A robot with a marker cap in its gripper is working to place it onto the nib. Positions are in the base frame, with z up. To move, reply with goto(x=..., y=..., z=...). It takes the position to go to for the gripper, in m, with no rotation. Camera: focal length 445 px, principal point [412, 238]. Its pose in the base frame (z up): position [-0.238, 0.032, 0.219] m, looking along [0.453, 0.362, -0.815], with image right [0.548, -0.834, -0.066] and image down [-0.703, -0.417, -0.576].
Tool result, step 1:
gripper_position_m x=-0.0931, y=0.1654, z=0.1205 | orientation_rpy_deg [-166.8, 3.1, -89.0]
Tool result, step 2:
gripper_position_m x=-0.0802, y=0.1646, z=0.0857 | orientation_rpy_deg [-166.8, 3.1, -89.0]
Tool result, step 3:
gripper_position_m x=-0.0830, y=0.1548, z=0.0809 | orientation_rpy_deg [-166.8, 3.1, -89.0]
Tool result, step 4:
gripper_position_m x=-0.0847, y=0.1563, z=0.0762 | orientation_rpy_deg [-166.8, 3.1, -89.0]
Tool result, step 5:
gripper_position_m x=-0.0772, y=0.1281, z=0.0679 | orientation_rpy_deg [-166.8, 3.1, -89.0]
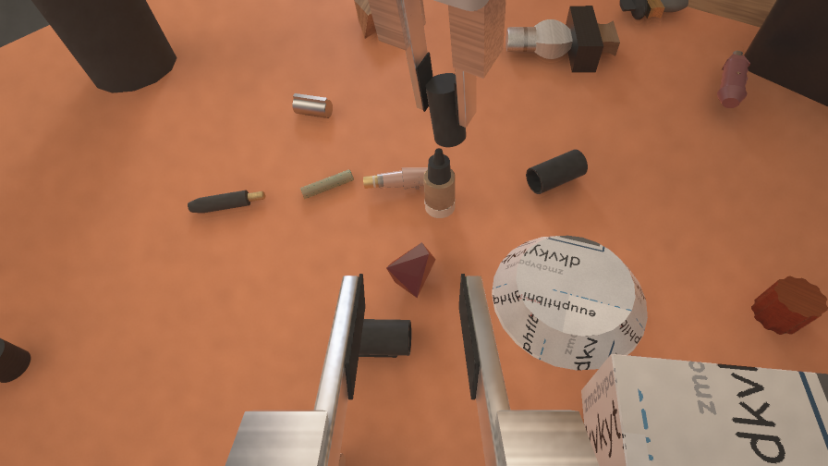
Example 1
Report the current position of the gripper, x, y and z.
x=-0.0772, y=0.1281, z=0.0679
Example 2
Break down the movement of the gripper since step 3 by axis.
x=0.0058, y=-0.0267, z=-0.0130
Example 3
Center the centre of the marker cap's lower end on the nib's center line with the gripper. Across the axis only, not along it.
goto(x=-0.0859, y=0.1302, z=0.0679)
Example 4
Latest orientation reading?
[-166.8, 3.1, -89.0]
